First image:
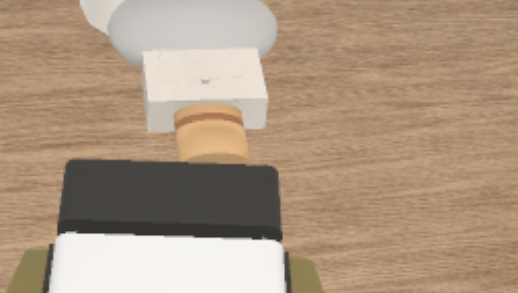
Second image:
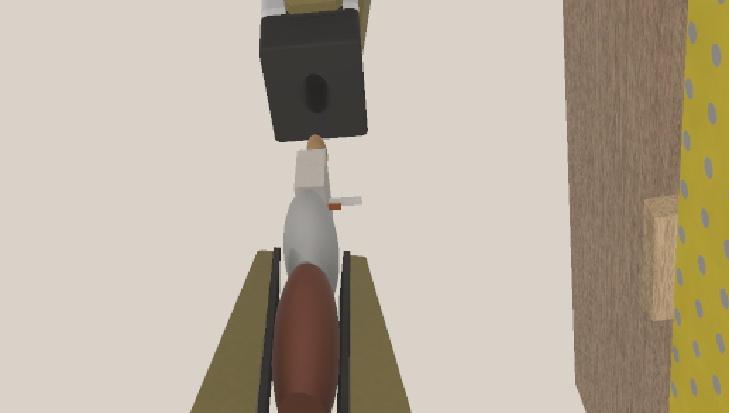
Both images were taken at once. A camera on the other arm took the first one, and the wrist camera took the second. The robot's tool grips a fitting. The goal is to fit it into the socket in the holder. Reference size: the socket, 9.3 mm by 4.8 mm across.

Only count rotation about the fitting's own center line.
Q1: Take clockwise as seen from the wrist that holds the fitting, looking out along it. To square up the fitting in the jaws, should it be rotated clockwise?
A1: Yes
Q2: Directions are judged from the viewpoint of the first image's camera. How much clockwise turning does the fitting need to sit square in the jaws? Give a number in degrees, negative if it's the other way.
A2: -8
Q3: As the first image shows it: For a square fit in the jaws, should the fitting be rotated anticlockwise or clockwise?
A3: Anticlockwise
